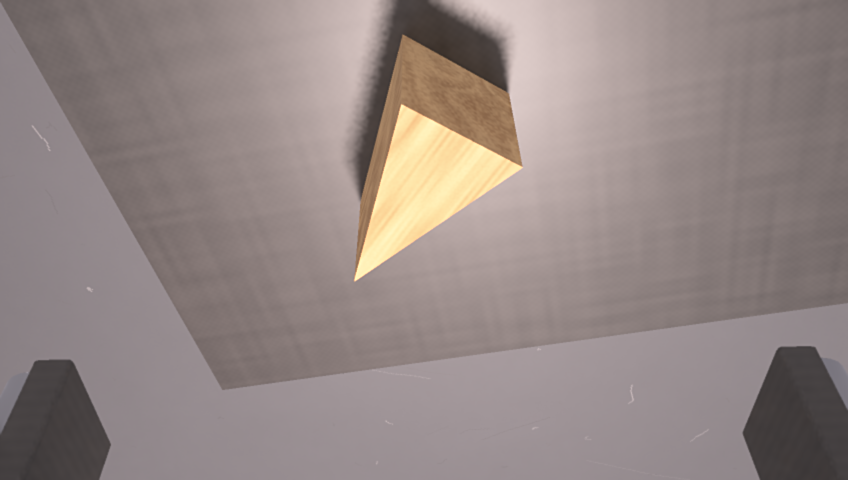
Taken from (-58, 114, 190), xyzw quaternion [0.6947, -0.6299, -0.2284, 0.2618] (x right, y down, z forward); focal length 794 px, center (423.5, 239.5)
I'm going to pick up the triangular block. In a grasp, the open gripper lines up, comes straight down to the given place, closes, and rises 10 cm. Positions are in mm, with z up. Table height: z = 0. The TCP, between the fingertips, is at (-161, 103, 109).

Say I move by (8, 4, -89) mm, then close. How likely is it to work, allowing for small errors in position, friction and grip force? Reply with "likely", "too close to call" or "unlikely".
too close to call

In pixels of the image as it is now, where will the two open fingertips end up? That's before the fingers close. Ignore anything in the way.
(183, 81) and (631, 73)

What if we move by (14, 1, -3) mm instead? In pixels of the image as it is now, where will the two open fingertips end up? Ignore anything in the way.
(78, 329) and (780, 316)

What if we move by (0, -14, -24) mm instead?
(211, 305) and (789, 295)

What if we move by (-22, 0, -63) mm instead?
(188, 246) and (636, 238)
